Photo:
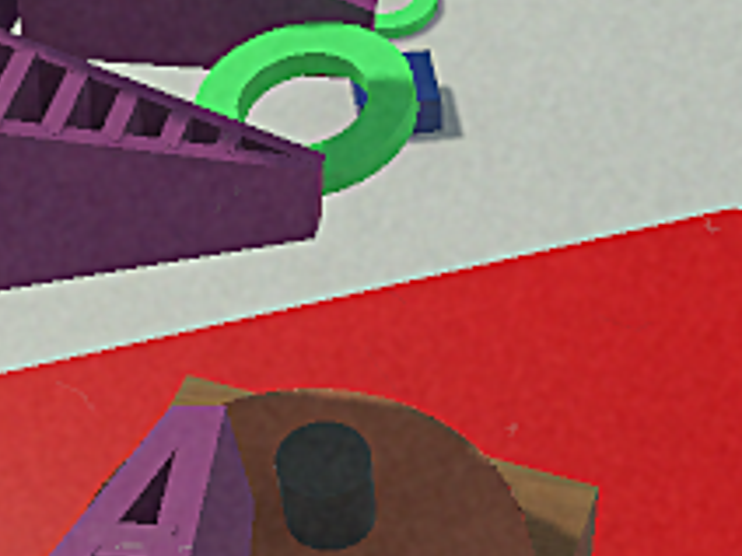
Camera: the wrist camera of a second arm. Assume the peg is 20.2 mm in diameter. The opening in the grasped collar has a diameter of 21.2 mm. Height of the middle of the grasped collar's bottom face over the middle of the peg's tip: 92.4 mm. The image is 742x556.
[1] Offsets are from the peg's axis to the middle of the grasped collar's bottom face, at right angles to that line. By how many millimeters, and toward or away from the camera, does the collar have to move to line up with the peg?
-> 2.0 mm away from the camera.
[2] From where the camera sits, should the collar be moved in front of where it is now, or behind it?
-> behind
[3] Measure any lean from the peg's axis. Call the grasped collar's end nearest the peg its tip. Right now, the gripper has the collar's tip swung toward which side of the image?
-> Right
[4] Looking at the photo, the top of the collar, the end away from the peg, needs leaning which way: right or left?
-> right
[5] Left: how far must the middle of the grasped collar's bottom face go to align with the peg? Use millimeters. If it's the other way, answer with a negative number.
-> +5.4
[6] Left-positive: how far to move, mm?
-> 5.4 mm
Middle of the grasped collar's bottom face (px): [308, 119]
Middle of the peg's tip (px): [323, 458]
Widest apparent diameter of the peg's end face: 96 px
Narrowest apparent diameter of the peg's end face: 76 px
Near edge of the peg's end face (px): [328, 497]
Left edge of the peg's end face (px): [275, 464]
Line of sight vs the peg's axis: 37°
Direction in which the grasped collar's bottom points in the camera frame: [0.09, 0.51, 0.86]
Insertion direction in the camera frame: [-0.04, 0.53, 0.84]
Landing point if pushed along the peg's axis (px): [349, 463]
